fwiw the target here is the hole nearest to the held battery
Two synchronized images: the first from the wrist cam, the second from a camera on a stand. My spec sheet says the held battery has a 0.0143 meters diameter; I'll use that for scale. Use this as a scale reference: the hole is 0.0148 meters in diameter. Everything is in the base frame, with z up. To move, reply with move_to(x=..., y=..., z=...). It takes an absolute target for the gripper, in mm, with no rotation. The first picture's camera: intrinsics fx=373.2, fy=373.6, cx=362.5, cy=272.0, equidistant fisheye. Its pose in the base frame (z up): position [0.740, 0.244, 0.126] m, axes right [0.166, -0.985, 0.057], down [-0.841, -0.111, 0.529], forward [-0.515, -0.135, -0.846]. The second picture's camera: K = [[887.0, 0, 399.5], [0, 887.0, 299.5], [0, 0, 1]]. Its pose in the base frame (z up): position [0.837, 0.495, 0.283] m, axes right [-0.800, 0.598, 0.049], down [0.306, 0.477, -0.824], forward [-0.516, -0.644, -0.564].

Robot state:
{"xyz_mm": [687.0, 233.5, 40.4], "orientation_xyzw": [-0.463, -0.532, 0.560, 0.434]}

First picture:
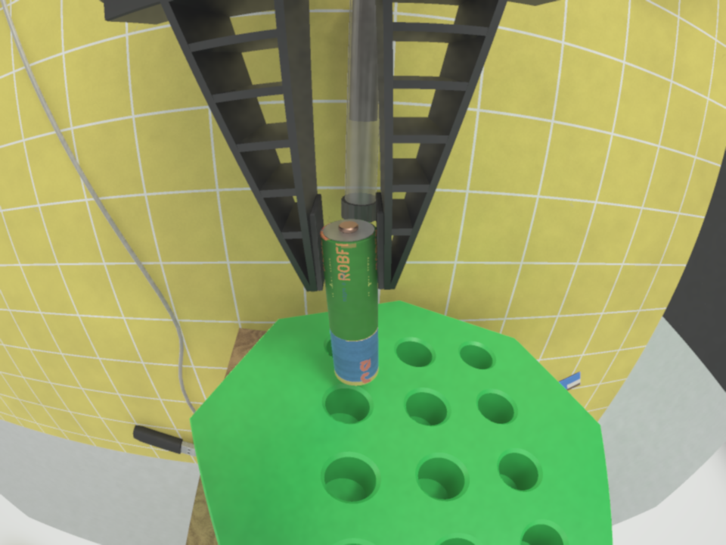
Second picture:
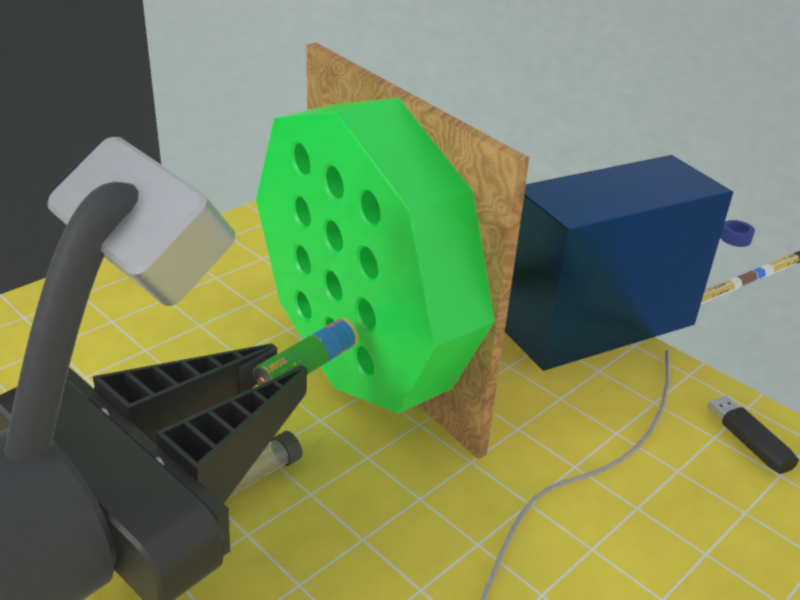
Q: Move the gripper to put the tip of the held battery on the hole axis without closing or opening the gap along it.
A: move_to(x=687.0, y=235.4, z=48.0)

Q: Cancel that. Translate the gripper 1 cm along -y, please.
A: move_to(x=687.0, y=223.5, z=40.4)
